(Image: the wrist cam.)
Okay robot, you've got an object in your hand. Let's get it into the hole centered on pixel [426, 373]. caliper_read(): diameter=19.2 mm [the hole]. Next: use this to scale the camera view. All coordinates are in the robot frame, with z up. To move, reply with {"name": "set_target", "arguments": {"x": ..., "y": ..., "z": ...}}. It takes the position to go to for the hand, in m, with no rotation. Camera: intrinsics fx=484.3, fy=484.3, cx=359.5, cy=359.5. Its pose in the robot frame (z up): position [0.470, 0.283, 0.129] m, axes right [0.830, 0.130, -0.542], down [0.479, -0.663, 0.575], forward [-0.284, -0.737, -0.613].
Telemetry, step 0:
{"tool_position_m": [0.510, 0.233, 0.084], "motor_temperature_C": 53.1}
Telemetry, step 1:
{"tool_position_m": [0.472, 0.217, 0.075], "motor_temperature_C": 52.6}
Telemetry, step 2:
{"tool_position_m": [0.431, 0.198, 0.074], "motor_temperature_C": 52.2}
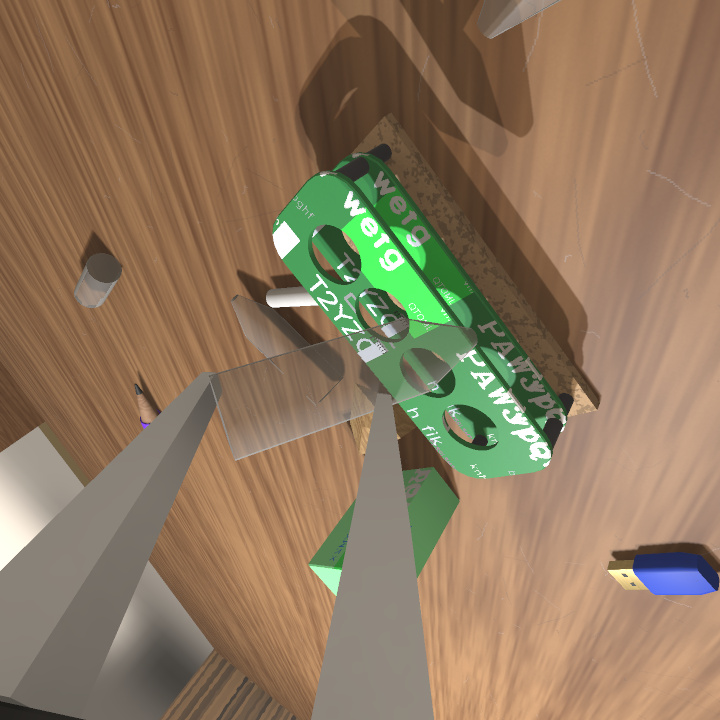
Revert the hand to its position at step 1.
{"name": "set_target", "arguments": {"x": 0.472, "y": 0.217, "z": 0.075}}
